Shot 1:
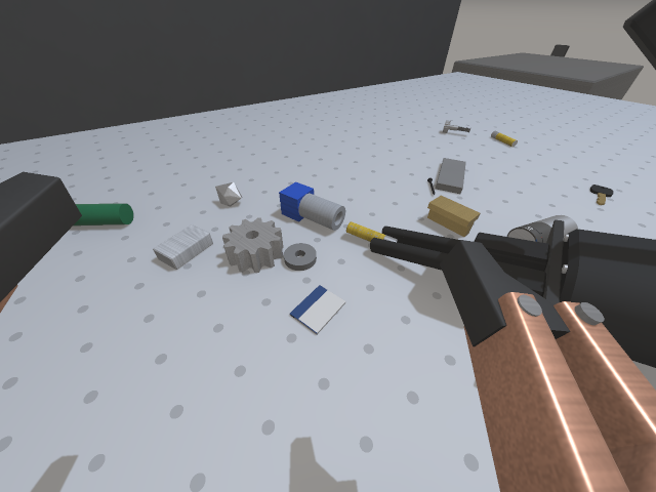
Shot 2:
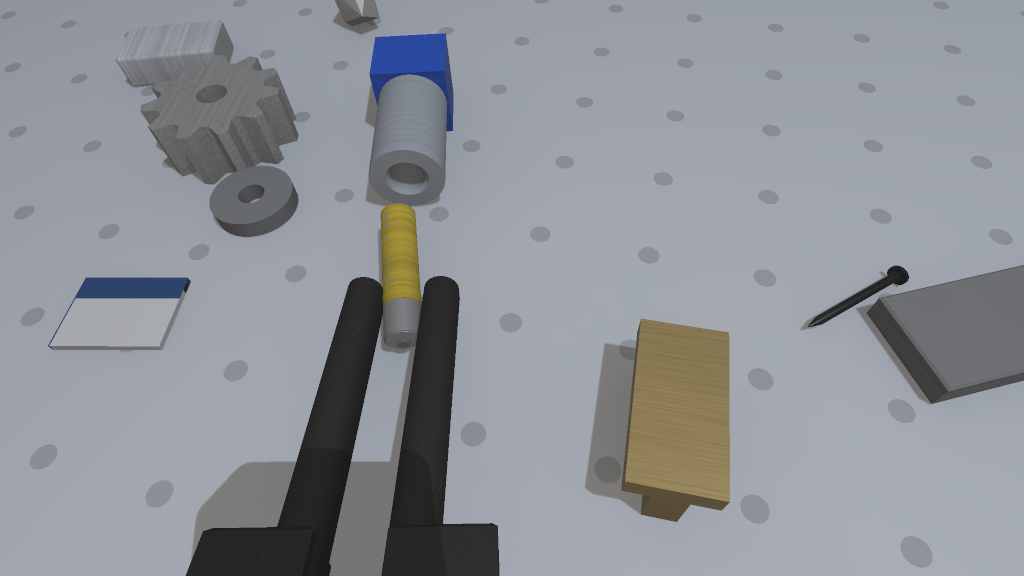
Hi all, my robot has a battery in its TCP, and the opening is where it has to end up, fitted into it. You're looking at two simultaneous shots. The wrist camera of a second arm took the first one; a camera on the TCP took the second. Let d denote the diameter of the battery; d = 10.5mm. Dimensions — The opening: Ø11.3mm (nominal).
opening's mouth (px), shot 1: [338, 218]
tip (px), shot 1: [348, 226]
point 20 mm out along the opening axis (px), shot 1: [357, 226]
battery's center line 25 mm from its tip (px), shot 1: [374, 237]
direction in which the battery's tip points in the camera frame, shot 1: [-0.87, -0.38, 0.32]
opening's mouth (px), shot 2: [407, 179]
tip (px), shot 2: [398, 213]
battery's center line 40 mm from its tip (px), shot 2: [403, 327]
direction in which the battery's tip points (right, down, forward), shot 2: [-0.14, -0.83, 0.53]
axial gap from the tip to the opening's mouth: 12 mm
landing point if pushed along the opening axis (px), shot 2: [400, 186]
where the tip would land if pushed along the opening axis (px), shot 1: [337, 222]
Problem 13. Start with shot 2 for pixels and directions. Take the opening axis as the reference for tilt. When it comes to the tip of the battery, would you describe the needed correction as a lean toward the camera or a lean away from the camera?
Away
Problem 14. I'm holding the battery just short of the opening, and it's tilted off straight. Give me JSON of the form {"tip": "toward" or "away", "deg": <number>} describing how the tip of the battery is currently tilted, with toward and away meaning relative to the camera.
{"tip": "toward", "deg": 2}
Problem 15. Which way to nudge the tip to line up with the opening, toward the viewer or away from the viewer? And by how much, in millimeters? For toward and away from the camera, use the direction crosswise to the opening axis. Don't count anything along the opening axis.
toward, 3 mm
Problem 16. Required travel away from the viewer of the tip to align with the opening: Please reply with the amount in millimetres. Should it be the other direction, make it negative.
-3
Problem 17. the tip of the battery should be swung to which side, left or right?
right
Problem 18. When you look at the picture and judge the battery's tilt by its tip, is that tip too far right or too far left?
The tip is too far left.
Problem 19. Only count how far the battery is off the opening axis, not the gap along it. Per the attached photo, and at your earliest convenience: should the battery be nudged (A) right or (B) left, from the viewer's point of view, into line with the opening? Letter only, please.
A
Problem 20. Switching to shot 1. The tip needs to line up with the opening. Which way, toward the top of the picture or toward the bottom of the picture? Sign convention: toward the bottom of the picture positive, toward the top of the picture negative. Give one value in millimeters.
-4
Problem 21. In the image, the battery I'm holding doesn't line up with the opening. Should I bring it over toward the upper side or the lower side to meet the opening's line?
upper
